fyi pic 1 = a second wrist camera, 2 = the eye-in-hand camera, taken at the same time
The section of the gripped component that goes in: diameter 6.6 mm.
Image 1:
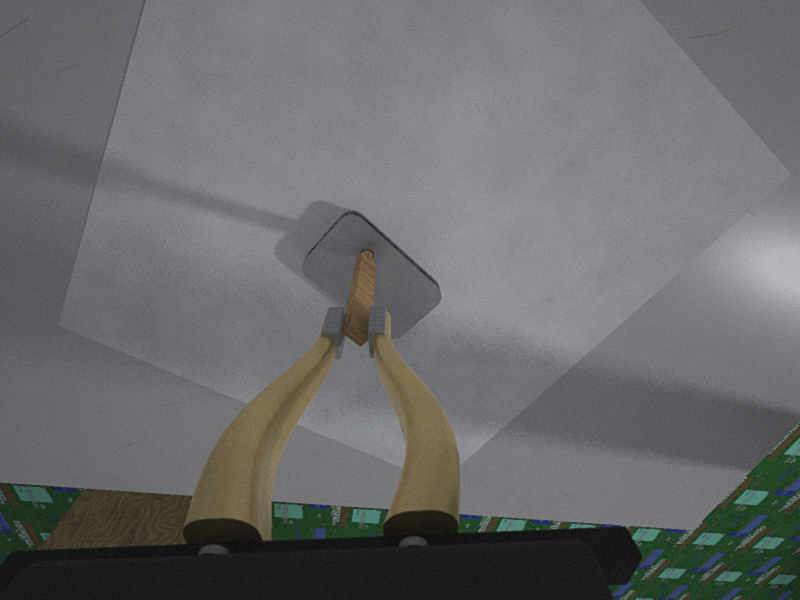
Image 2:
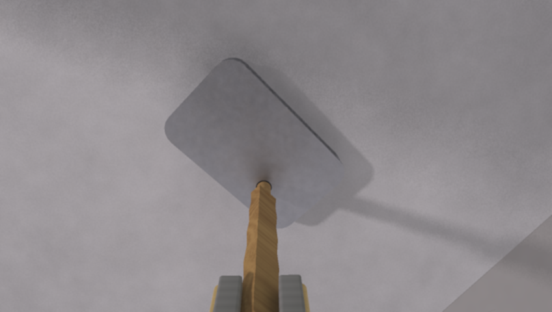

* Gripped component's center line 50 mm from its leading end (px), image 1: (361, 297)
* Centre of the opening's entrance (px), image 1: (366, 255)
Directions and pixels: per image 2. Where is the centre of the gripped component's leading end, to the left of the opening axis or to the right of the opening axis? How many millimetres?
0.0 mm
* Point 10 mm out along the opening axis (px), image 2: (263, 197)
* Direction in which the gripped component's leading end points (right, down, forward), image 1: [-0.03, -0.49, 0.87]
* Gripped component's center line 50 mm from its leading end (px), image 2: (261, 253)
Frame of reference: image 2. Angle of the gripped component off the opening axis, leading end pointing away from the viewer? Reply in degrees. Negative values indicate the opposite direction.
0
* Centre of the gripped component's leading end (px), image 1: (366, 255)
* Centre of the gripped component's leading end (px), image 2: (263, 187)
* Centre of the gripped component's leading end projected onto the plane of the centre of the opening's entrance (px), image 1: (366, 255)
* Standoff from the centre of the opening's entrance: 0.1 mm
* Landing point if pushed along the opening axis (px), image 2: (263, 187)
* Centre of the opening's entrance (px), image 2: (263, 187)
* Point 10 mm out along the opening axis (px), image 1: (365, 262)
